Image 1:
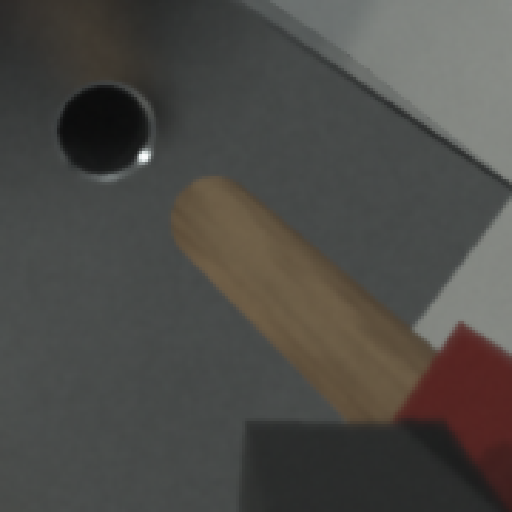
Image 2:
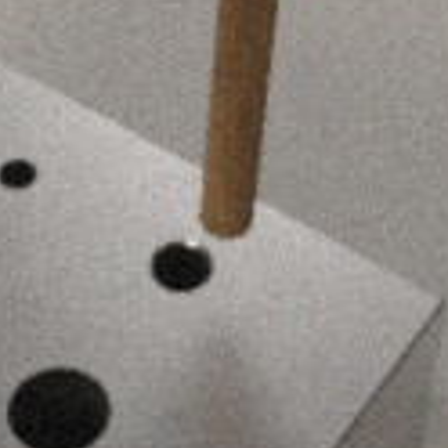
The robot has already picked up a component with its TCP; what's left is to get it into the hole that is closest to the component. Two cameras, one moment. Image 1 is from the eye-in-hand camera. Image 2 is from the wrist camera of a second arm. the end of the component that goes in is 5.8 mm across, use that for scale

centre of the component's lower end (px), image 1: (214, 220)
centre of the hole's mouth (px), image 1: (104, 131)
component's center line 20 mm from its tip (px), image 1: (321, 320)
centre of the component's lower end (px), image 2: (226, 219)
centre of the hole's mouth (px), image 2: (181, 266)
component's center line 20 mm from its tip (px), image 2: (239, 92)
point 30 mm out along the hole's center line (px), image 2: (181, 93)
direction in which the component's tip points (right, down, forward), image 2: [-0.08, 0.65, 0.75]
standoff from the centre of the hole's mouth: 12 mm
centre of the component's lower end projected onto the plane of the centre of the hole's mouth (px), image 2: (224, 284)
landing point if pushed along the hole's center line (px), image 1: (171, 165)
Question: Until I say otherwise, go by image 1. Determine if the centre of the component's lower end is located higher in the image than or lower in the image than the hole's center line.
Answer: lower
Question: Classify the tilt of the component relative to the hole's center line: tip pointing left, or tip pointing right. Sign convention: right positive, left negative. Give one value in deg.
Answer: -3
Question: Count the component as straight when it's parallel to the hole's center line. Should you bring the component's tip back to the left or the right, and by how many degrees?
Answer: The right, 3°
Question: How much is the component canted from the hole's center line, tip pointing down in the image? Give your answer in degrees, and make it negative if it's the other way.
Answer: 2
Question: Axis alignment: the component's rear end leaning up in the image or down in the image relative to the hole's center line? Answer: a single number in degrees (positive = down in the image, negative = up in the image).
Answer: -2
